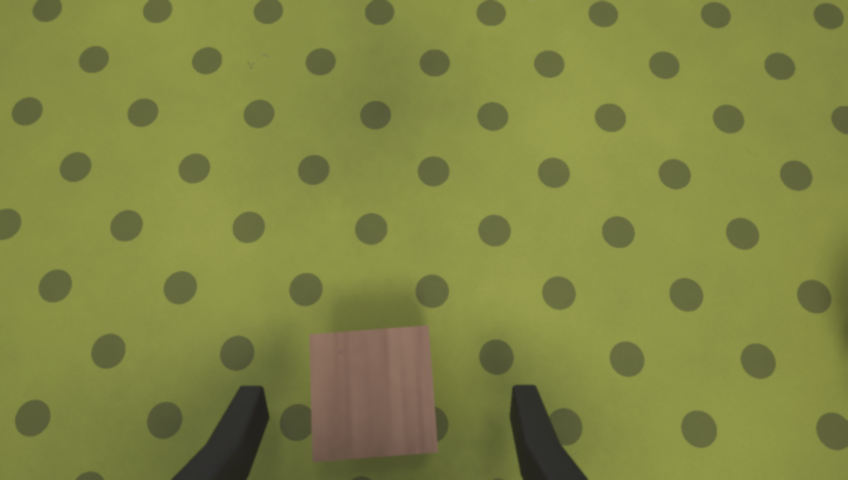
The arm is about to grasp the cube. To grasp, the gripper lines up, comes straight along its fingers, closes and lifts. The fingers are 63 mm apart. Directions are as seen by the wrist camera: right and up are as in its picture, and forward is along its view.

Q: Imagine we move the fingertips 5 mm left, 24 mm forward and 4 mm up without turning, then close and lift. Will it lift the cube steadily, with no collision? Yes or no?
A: Yes
